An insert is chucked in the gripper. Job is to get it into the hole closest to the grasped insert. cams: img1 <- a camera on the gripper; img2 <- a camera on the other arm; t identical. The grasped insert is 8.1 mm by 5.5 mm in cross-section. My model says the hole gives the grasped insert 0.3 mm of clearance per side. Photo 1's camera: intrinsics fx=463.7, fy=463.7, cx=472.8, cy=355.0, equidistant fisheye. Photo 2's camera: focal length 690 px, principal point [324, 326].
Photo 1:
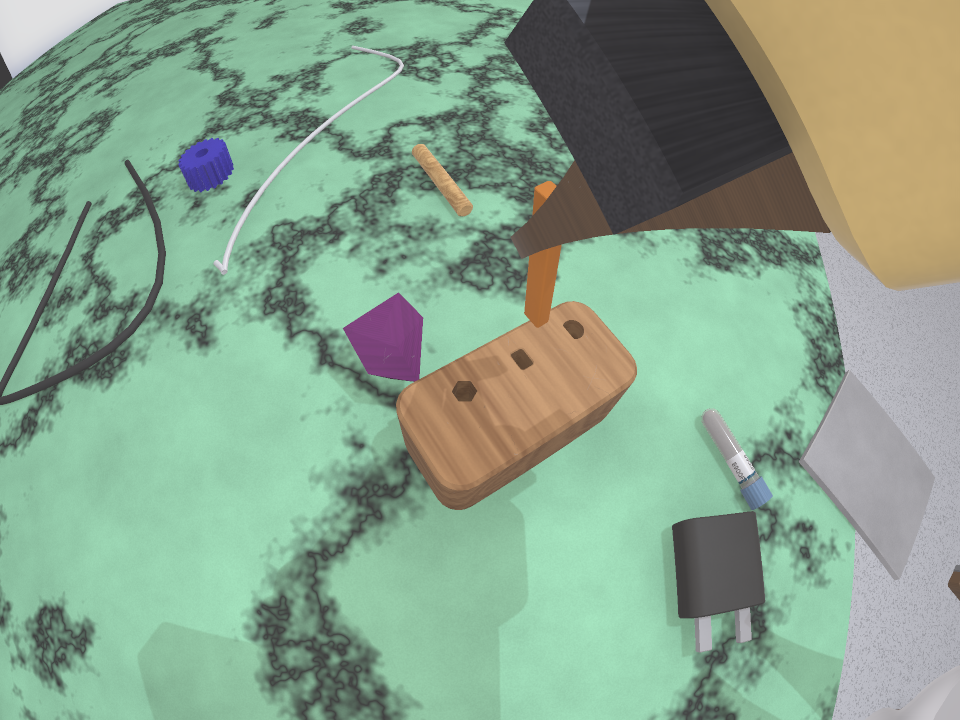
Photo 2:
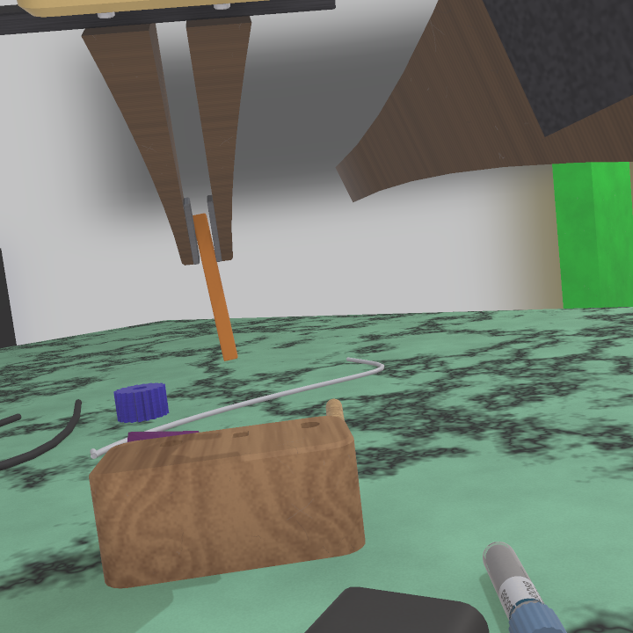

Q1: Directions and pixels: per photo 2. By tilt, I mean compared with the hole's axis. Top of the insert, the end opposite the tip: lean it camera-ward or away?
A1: Camera-ward
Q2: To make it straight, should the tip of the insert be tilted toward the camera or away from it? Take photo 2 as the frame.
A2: The tip should be tilted 2° away from the camera.
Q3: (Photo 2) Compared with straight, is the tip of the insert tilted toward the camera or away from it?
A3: The tip is tilted 2° toward the camera.
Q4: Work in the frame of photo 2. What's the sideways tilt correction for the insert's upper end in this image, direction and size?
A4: Right, 5°
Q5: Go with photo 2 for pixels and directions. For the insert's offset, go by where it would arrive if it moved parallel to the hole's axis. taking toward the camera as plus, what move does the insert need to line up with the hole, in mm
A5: -0.8 mm
